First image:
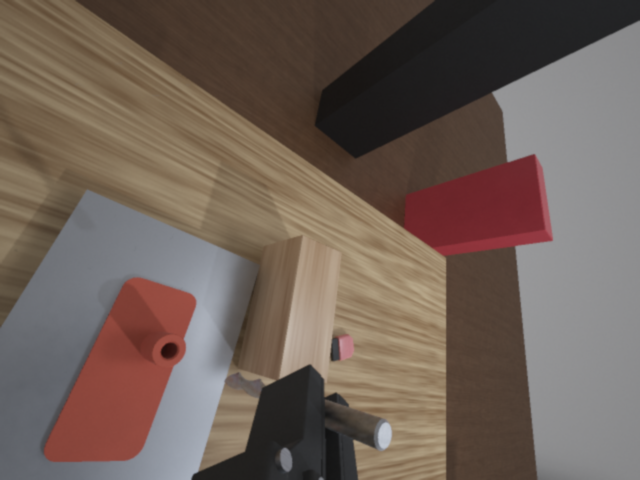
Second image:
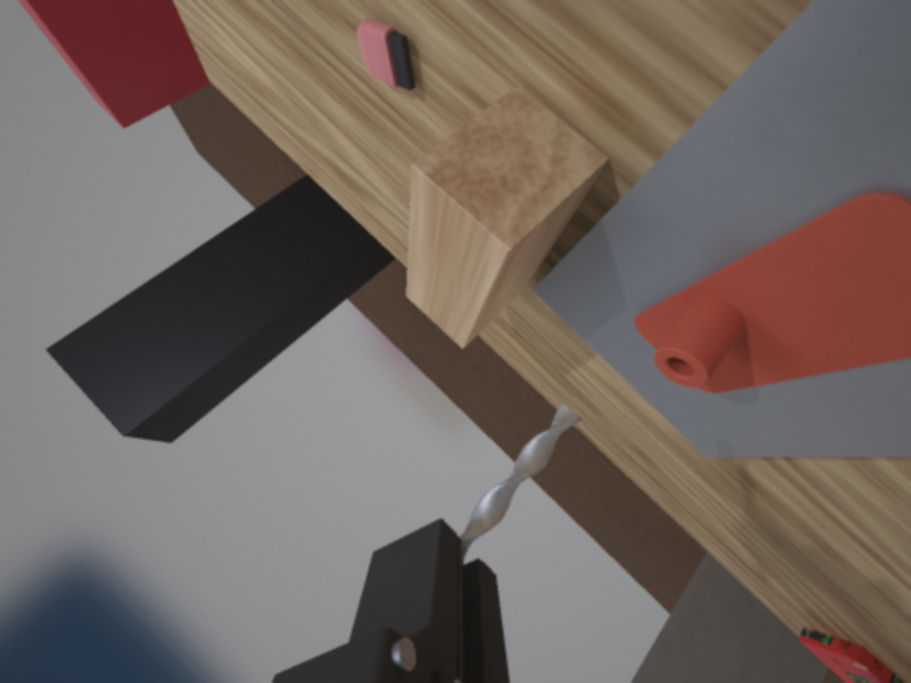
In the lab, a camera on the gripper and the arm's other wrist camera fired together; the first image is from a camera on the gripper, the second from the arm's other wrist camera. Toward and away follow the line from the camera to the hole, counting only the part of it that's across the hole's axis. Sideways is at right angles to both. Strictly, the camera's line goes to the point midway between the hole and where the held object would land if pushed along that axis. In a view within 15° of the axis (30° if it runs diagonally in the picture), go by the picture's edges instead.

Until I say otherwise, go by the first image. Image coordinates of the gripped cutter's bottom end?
[231, 378]

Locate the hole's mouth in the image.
[169, 350]

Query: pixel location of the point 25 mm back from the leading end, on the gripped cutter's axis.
[255, 387]

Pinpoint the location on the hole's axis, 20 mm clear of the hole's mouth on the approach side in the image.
[180, 354]

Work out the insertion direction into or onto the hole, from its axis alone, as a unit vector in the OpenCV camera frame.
[-0.67, 0.17, 0.72]

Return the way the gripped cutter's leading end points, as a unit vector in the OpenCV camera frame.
[-0.67, 0.17, 0.72]

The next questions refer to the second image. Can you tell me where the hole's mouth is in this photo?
[679, 368]

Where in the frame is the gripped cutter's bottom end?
[571, 411]

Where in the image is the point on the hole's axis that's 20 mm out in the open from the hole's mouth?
[650, 408]

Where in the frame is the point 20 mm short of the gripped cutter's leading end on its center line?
[532, 459]

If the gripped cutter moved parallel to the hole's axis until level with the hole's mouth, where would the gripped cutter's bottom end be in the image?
[645, 321]

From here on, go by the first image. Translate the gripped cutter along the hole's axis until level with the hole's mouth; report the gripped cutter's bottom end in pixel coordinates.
[200, 366]

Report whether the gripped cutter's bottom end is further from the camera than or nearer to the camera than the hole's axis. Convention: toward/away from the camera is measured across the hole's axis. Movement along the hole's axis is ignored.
further

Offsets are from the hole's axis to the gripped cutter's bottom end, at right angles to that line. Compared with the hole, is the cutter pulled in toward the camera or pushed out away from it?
Pushed out

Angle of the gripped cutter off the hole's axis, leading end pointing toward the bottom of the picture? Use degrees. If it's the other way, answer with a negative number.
0

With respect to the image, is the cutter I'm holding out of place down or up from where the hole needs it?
down

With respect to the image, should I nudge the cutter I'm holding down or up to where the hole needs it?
up

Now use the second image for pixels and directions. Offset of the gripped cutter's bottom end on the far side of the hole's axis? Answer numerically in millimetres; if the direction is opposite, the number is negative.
-12.8

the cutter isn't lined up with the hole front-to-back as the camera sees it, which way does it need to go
back, away from the camera
